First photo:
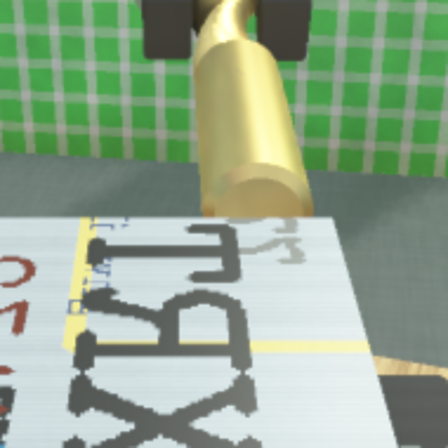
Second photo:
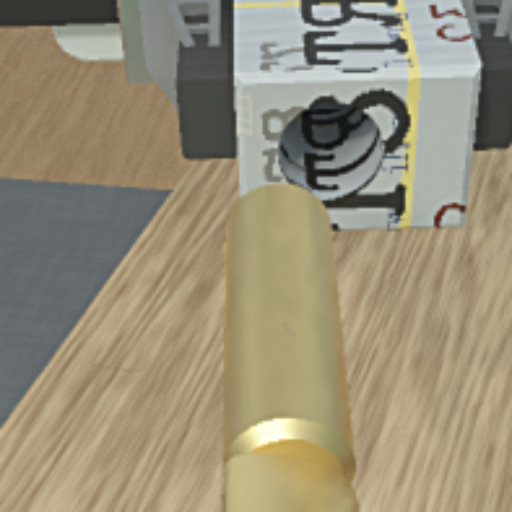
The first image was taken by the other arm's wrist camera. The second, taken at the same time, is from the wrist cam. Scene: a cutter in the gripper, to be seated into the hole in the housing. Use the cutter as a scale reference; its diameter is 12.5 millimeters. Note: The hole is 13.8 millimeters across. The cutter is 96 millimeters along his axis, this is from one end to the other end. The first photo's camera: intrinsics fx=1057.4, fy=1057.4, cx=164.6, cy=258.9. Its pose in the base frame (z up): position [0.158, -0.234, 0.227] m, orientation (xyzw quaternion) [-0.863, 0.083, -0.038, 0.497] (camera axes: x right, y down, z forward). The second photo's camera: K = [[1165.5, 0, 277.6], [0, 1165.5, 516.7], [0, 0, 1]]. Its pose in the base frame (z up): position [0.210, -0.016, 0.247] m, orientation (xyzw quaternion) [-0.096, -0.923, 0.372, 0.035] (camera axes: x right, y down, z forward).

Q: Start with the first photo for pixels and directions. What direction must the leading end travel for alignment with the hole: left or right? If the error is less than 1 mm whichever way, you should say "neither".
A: Left
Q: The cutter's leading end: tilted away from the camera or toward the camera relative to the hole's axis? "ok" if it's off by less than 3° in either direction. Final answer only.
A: ok
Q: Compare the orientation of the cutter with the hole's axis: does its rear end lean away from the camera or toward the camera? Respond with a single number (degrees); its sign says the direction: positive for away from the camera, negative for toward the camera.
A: 0
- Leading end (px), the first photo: (258, 218)
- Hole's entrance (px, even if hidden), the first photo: (198, 308)
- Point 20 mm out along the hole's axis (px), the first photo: (193, 211)
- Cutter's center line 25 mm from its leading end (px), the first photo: (244, 127)
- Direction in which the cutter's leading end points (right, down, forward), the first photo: [0.00, 0.51, -0.86]
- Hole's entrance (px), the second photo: (330, 152)
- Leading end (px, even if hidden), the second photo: (278, 225)
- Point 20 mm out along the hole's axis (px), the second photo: (340, 237)
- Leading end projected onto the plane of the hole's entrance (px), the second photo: (275, 151)
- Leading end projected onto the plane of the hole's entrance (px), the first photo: (272, 304)
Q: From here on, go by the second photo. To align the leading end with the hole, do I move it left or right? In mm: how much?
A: 7.1 mm right
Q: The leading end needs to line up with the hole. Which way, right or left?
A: Right
